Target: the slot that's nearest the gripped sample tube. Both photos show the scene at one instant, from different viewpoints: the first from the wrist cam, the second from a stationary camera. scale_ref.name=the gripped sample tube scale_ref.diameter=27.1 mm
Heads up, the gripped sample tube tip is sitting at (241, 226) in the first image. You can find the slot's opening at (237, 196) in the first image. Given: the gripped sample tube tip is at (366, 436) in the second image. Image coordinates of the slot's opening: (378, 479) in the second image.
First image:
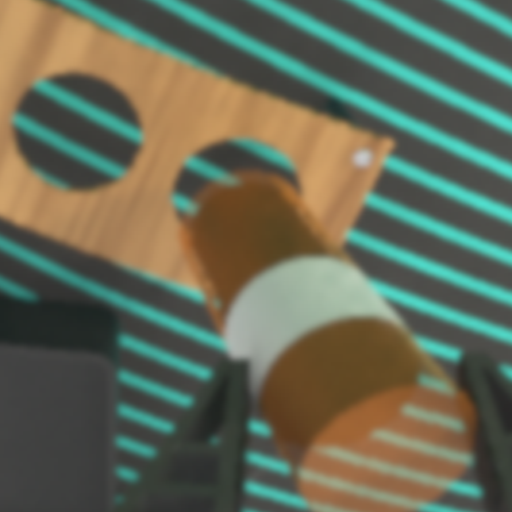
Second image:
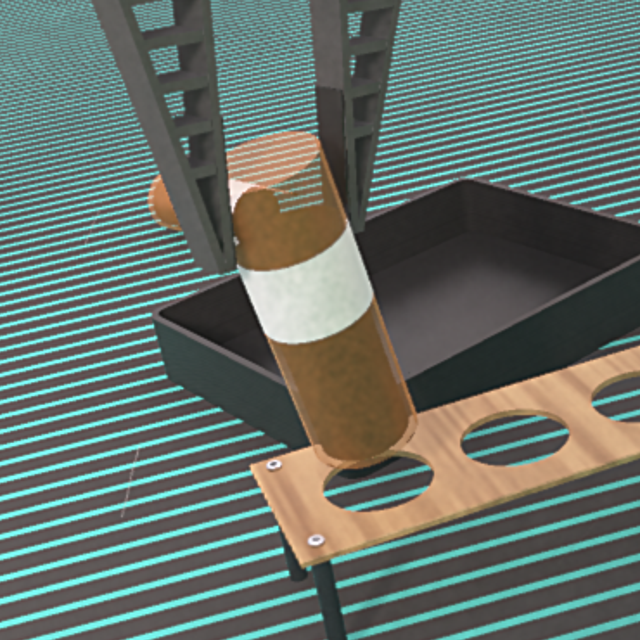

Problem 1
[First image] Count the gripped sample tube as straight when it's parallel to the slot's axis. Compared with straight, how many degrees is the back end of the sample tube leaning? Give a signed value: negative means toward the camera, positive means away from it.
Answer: +2°

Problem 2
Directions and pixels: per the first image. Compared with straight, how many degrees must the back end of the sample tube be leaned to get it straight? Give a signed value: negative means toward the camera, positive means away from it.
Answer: -2°

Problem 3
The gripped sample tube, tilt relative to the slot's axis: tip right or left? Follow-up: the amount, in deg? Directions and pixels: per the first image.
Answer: left, 10°

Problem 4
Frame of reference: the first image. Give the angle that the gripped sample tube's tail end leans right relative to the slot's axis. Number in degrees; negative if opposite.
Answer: 10

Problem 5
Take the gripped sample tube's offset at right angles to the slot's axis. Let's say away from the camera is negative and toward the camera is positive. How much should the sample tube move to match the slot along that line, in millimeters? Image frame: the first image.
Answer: +1.3 mm
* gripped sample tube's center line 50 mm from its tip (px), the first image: (323, 356)
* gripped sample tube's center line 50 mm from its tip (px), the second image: (302, 270)
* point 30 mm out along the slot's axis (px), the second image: (358, 376)
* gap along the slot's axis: 12.5 mm
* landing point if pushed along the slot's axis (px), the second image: (374, 478)
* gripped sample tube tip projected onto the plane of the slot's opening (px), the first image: (237, 201)
